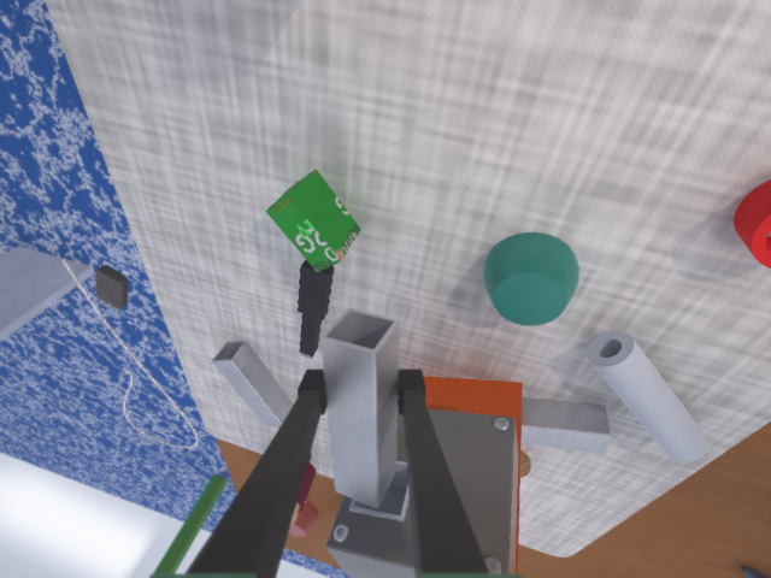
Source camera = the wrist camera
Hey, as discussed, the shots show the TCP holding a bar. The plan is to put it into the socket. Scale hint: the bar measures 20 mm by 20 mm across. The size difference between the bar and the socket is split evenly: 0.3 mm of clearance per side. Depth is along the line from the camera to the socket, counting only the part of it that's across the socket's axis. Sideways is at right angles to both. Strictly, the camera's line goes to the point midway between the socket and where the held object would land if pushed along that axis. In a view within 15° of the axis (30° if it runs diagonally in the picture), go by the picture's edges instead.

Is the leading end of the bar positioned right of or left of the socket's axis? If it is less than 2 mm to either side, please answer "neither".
Left

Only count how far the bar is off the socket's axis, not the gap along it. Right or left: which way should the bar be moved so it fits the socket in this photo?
right

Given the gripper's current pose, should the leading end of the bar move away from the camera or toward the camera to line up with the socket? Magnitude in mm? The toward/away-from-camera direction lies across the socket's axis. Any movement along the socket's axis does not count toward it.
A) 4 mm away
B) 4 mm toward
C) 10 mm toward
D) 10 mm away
B

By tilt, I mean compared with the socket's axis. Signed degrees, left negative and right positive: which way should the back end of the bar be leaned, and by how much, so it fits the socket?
-15°

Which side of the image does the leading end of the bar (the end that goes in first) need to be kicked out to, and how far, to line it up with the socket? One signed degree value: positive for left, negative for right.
-15°

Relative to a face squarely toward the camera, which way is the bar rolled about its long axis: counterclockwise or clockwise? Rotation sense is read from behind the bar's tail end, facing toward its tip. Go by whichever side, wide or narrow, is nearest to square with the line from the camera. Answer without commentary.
Clockwise

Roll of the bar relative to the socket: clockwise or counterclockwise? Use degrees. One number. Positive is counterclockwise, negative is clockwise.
-6

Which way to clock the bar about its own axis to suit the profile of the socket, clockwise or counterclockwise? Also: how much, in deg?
Counterclockwise, 6°

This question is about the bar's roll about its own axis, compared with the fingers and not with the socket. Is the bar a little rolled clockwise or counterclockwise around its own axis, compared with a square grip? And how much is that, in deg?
Clockwise, 23°

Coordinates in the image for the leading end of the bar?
[366, 479]

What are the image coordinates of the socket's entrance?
[383, 485]

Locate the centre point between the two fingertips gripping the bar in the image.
[364, 381]

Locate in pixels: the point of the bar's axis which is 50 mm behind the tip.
[363, 390]

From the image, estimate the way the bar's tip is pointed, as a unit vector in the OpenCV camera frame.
[0.00, 0.87, 0.49]

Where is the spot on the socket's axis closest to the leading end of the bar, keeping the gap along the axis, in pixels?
[381, 481]

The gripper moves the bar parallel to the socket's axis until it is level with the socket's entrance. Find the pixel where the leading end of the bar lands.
[368, 483]

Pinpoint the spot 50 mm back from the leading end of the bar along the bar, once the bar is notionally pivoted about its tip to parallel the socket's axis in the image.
[328, 406]
